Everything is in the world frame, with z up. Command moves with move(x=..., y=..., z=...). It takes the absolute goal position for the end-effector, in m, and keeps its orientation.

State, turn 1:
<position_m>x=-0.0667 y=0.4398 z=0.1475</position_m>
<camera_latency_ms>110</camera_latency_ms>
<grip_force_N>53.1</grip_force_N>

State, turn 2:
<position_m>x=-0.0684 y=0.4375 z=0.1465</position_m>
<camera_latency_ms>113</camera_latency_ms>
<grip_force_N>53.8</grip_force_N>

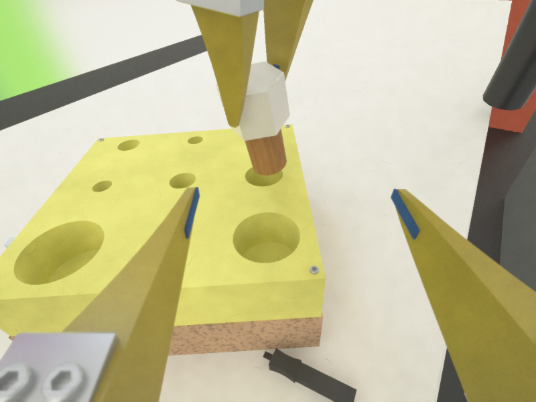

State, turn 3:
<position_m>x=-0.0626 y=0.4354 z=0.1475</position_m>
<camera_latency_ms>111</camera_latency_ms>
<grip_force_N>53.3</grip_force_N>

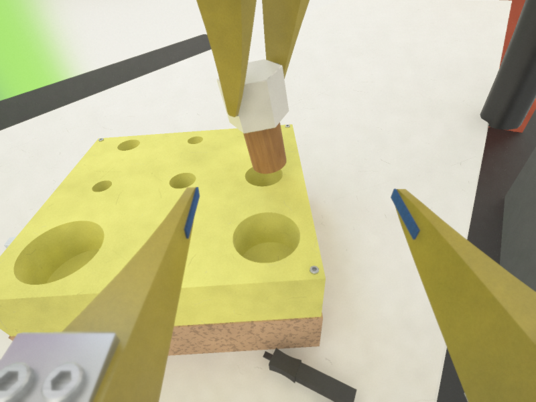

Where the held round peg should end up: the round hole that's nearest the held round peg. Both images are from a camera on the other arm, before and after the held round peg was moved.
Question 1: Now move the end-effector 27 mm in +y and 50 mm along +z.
move(x=-0.0626, y=0.4624, z=0.1975)
